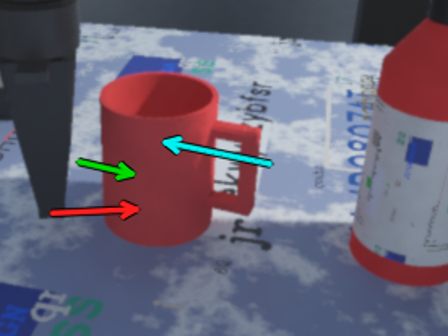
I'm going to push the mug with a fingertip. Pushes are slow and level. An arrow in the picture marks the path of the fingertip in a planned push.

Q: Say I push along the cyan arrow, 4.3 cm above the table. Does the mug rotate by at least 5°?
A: Yes.
